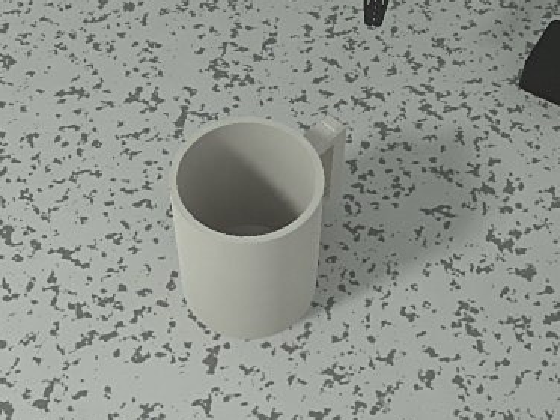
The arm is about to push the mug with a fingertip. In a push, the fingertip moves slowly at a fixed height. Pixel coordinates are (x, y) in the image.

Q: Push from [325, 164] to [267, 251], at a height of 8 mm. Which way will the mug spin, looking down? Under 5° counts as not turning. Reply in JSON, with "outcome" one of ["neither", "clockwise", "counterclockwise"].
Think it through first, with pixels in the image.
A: In the image, it goes mostly down.
The center of mass is at [257, 231]. Projected to the push's height, it's at [257, 264].
The push's line passes through the center of mass.
Pushing down, through the center of mass, slides it with almost no turn.
Answer: {"outcome": "neither"}
